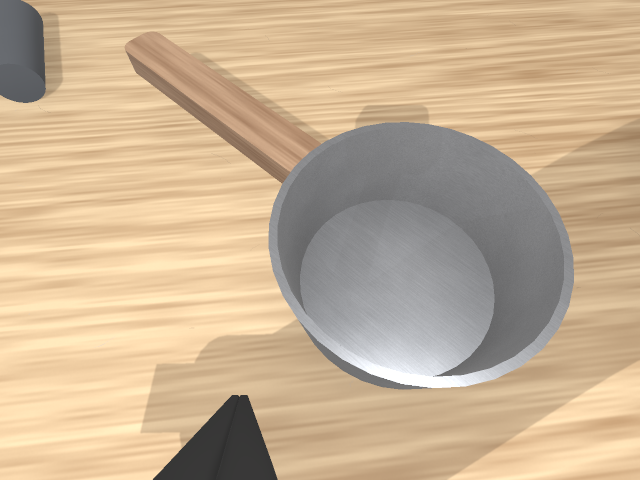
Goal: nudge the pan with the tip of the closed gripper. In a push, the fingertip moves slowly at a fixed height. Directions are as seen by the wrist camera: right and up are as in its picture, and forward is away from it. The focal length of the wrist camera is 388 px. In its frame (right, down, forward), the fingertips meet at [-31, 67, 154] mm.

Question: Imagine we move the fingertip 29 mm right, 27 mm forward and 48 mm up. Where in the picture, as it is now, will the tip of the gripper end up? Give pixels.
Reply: [313, 282]

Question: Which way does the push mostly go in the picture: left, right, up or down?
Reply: up

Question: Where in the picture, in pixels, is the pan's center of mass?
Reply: [383, 250]

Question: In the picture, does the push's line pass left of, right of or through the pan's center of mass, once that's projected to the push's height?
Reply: Left of it

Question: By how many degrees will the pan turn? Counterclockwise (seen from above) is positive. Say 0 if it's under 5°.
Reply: -6

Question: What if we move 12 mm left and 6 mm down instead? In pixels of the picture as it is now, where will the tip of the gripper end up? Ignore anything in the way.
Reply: [209, 426]
